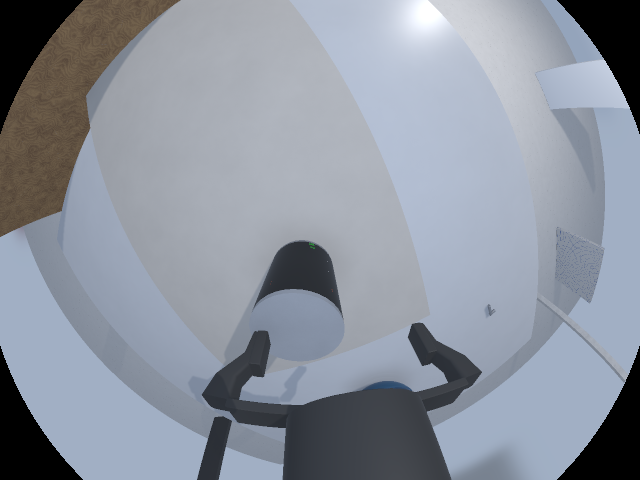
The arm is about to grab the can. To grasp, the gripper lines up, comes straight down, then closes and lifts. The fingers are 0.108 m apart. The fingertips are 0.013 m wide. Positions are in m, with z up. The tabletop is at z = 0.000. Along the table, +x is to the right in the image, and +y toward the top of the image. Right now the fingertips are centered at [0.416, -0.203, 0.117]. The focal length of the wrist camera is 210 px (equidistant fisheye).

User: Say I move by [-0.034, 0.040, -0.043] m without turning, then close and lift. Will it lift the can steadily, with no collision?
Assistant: No

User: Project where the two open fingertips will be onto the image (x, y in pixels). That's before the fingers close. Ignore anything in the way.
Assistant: [234, 264] and [362, 263]

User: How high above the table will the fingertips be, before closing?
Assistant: 0.075 m

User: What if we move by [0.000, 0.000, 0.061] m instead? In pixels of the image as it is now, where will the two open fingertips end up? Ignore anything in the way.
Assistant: [254, 409] and [441, 392]

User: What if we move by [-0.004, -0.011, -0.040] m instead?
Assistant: [273, 315] and [387, 311]

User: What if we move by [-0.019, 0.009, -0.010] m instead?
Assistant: [246, 318] and [385, 316]

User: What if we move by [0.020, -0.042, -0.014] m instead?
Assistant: [300, 358] and [412, 349]

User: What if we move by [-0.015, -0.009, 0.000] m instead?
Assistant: [253, 344] and [390, 340]

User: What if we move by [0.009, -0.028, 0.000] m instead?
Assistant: [285, 360] and [410, 351]

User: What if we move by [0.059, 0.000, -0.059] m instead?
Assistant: [339, 294] and [436, 287]

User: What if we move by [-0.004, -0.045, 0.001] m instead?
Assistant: [272, 371] and [393, 366]
